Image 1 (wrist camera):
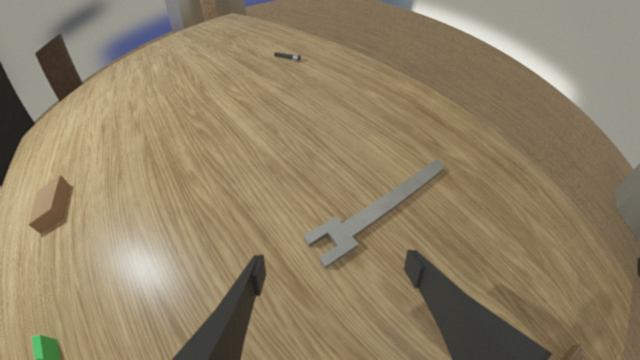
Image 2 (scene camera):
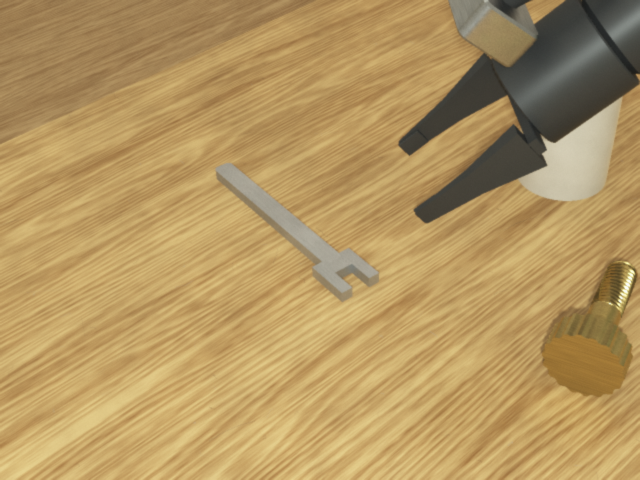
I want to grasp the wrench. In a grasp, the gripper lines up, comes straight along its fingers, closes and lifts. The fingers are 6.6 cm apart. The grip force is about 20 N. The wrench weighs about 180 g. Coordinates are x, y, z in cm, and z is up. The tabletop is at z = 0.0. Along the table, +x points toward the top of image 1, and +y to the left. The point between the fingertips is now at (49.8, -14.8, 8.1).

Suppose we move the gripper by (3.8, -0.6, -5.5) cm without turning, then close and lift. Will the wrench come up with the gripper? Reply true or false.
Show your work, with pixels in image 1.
Open fingertips: (293, 237) and (381, 234)
Their height above the table: 2.6 cm
Way in: clear.
Between the pads: nothing. They close 1.7 cm to the side of it.
Answer: false

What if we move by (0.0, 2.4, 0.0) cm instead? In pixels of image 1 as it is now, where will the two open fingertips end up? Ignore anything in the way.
(218, 260) and (356, 262)

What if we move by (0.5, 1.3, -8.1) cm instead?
(270, 285) and (353, 284)

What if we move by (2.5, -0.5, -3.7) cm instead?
(288, 243) and (388, 240)

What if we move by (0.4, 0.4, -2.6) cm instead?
(268, 271) and (383, 267)

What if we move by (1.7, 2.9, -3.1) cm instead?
(233, 249) and (338, 250)

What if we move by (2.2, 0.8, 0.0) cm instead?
(255, 222) and (384, 219)

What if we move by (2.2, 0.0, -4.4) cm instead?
(281, 251) and (379, 248)
